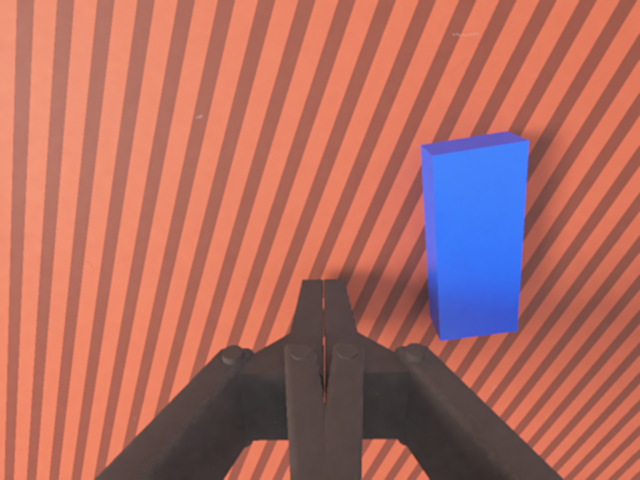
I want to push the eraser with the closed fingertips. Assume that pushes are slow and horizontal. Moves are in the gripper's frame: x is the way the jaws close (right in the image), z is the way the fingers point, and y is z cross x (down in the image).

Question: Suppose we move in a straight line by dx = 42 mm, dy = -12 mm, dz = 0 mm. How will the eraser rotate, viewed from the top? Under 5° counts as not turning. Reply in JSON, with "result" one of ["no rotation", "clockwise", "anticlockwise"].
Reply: {"result": "anticlockwise"}

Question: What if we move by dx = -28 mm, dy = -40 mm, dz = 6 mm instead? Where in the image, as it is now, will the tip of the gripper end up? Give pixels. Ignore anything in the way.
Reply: (222, 181)

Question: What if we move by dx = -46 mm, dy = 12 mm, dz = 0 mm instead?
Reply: (182, 339)

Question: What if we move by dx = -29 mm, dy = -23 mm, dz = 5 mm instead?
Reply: (225, 235)

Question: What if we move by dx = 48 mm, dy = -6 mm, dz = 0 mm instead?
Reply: (478, 288)
